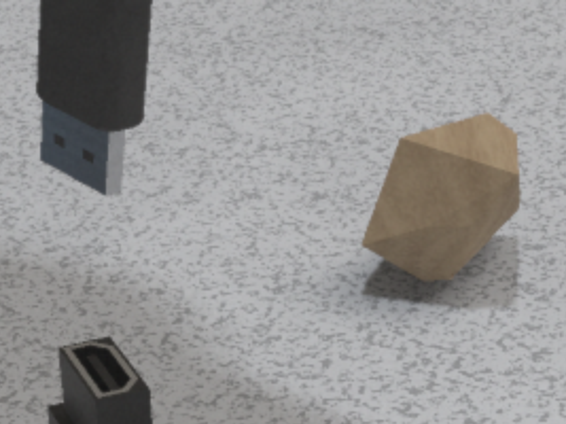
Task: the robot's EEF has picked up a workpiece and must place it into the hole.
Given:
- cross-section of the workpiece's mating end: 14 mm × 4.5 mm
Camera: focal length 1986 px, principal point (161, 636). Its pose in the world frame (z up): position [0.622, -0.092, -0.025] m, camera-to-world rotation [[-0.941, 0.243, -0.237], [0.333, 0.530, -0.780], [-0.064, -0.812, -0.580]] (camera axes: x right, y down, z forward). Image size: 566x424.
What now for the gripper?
Tilt the workpiece's upper end 8° to the left, pivoting on its leading end. Roll it 21° clockwise, as seen from its upper end. Move the workpiece 4.2 mm nearer to the camera. Then slide it straight in.
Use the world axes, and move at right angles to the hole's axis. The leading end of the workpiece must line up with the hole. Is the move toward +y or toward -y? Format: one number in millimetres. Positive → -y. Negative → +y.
-4.1
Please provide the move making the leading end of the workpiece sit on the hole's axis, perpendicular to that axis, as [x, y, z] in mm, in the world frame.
[1.2, 4.1, 0.0]
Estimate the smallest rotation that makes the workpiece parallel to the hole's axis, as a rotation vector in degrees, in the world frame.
[2, 8, 0]
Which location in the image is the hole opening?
(102, 367)
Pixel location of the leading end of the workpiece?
(85, 176)
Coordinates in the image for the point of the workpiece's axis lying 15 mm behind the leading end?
(91, 65)
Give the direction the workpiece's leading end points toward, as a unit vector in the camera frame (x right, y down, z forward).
[-0.08, 0.82, 0.57]
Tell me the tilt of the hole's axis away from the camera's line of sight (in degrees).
62
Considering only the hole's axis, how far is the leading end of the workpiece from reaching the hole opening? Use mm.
26.4 mm
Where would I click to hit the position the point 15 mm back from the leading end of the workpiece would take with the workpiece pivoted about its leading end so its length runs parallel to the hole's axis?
(75, 65)
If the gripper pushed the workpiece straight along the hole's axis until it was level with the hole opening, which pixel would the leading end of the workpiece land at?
(101, 353)
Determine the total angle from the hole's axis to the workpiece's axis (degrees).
8
